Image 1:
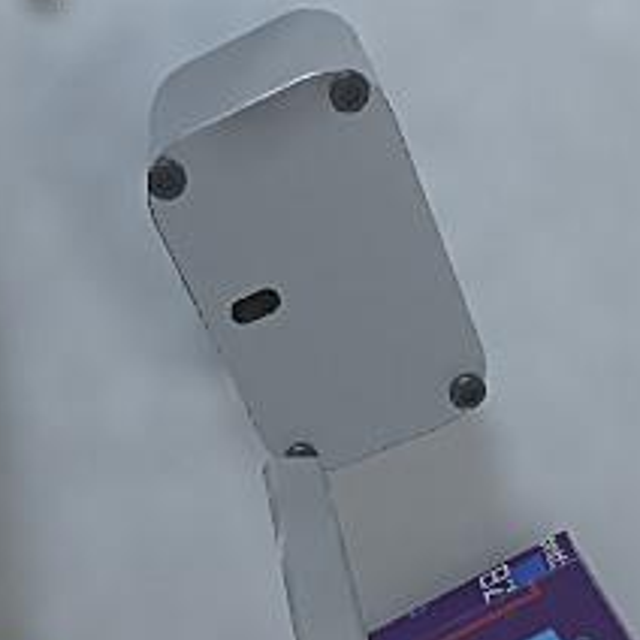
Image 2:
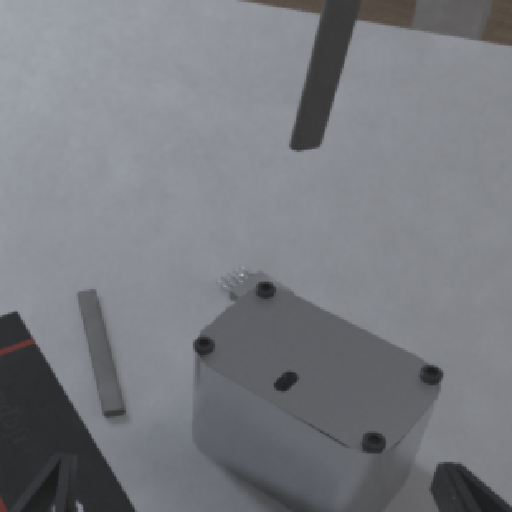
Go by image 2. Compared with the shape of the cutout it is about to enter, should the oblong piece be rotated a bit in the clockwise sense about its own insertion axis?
No
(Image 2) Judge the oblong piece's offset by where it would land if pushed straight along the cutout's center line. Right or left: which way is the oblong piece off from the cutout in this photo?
It's off to the left.
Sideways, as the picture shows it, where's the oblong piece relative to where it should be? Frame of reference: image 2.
Too far left
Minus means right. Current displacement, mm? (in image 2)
4 mm
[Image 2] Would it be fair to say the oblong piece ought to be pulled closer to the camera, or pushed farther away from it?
pulled
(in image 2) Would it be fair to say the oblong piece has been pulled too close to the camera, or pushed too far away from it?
pushed
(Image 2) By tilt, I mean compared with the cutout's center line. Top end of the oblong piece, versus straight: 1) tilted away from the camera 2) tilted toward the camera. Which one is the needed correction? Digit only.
1
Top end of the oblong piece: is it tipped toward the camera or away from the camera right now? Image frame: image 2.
toward
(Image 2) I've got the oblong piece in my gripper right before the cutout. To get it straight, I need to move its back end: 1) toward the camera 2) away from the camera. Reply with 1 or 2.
2
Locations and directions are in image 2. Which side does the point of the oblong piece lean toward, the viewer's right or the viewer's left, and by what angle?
The viewer's left, 6°
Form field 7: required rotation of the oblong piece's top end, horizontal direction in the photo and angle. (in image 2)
Left, 6°
